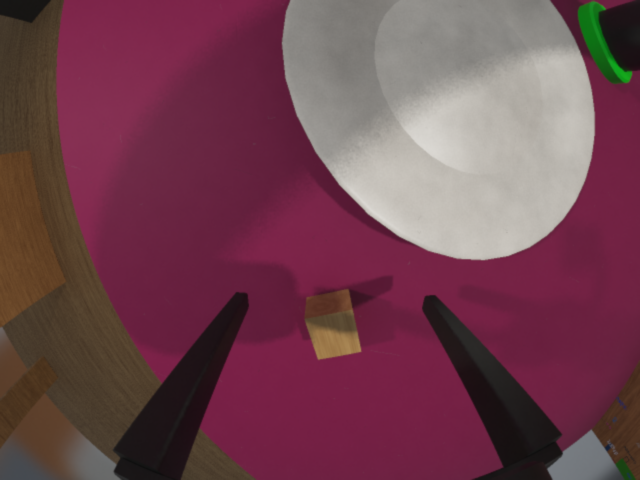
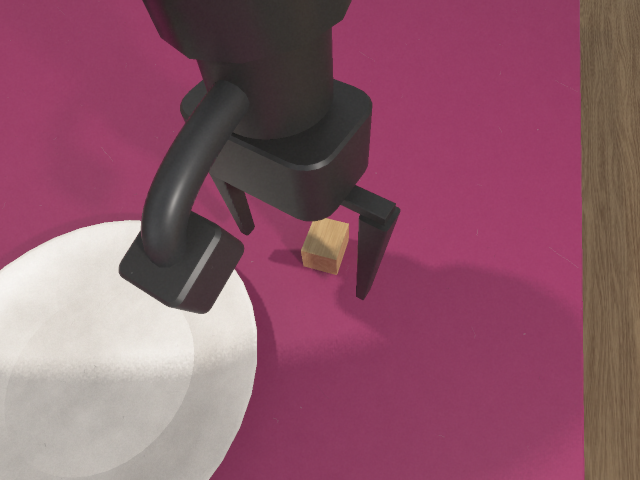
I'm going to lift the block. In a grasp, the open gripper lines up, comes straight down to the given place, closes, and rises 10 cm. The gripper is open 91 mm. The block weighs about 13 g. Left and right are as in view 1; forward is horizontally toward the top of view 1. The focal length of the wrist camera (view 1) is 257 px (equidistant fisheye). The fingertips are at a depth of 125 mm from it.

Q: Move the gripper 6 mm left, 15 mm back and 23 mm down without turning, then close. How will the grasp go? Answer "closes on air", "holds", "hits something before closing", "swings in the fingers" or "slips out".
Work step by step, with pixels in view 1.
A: Open fingertips: [251, 301] and [397, 304]
Their height above the table: 11 mm
Way in: clear.
The fingers overlap it by 14 mm from their tips.
Width at the pads: 28 mm
Once gripped, the pads press on it about 10° from head-on.
Weight: about 13 g
Center of mass: [333, 324], 14 mm horizontally from the middle of where it's gripped
The pads can hold that.
Answer: holds
